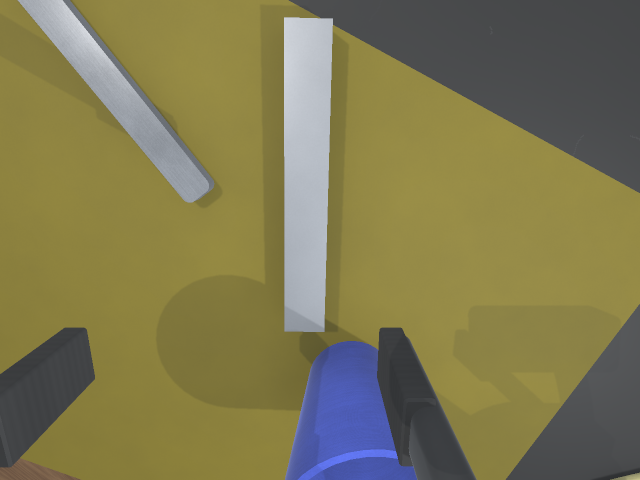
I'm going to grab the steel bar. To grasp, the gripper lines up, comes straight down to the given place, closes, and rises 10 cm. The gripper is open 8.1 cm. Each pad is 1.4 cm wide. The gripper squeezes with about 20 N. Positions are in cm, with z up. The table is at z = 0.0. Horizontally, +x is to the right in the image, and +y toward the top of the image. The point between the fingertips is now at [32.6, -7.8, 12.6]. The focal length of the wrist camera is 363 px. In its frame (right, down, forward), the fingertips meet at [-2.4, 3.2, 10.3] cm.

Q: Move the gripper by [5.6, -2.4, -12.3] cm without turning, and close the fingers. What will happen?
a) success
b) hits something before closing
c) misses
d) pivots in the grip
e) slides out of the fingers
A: b

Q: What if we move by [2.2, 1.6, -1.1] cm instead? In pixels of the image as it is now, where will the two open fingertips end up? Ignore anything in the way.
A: [178, 285] and [445, 286]

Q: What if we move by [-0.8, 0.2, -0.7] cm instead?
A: [78, 333] and [348, 333]
